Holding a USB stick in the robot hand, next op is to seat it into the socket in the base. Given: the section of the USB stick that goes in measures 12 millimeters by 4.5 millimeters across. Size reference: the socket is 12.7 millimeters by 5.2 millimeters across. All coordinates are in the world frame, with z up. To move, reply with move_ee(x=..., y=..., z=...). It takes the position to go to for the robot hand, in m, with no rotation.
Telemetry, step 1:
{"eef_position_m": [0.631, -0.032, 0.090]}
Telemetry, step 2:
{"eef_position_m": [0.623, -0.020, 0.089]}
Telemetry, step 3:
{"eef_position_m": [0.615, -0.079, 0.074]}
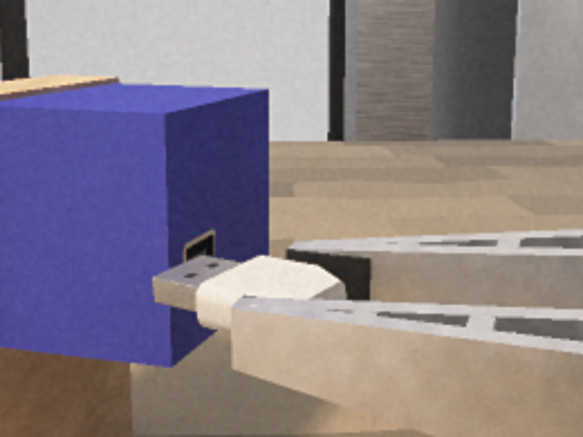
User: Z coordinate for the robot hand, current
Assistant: 0.074 m

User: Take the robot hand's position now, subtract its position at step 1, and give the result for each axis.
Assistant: [-0.016, -0.047, -0.016]
